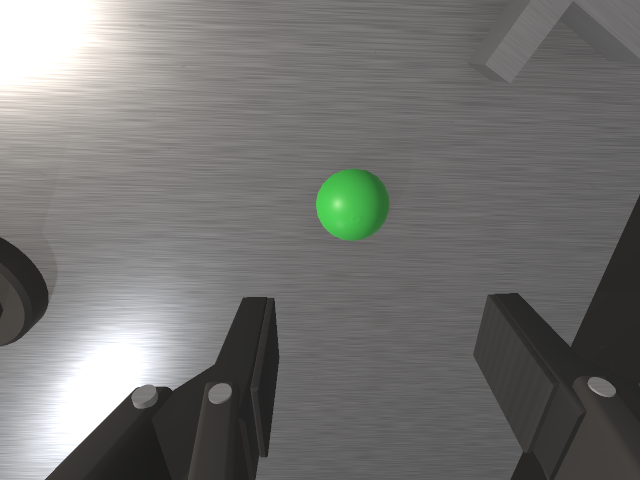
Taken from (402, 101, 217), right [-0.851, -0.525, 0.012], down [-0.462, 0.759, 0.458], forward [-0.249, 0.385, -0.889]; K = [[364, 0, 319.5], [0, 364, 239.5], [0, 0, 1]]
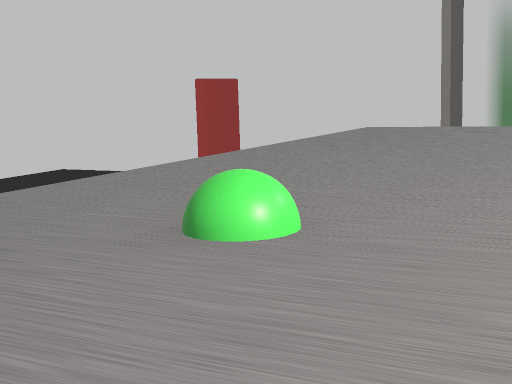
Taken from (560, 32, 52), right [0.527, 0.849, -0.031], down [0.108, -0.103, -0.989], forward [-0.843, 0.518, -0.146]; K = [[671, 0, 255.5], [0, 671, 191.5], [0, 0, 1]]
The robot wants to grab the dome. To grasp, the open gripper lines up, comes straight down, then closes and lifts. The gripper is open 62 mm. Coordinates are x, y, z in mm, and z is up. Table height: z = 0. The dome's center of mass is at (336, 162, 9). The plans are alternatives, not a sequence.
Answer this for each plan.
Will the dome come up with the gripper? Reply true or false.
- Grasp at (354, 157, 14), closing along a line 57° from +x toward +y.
false
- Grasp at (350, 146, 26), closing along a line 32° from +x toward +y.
false
